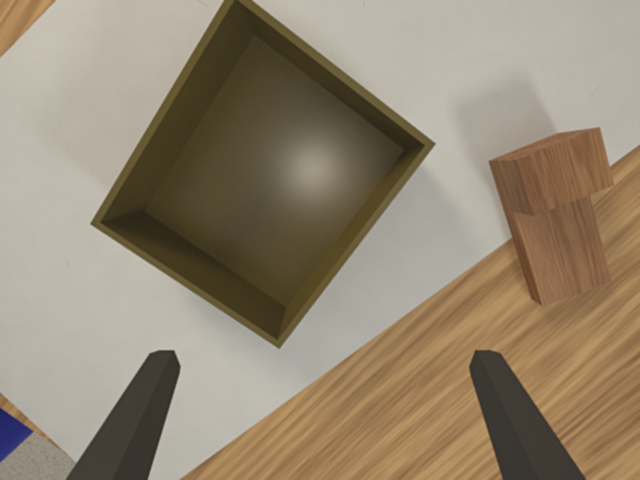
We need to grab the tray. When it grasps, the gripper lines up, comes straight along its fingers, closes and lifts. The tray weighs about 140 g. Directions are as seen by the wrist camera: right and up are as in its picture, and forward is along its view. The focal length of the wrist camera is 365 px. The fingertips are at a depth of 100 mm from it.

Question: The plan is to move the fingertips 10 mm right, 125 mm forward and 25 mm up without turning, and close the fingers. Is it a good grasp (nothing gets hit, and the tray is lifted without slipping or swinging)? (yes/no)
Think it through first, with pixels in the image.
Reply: Open fingertips: [272, 252] and [402, 252]
Their height above the table: 26 mm
Way in: clear.
The fingers overlap it by 31 mm from their tips.
Width at the pads: 21 mm
Once gripped, the pads press on it head-on.
Weight: about 140 g
Center of mass: [268, 182]
The pads can hold that.
Answer: yes

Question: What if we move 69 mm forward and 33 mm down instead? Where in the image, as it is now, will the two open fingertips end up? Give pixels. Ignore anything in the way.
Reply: [235, 380] and [409, 381]

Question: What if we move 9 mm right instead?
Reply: [210, 358] and [505, 358]

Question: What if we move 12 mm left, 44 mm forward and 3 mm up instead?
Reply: [192, 314] and [395, 313]

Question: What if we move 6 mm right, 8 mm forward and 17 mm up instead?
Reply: [206, 291] and [480, 290]
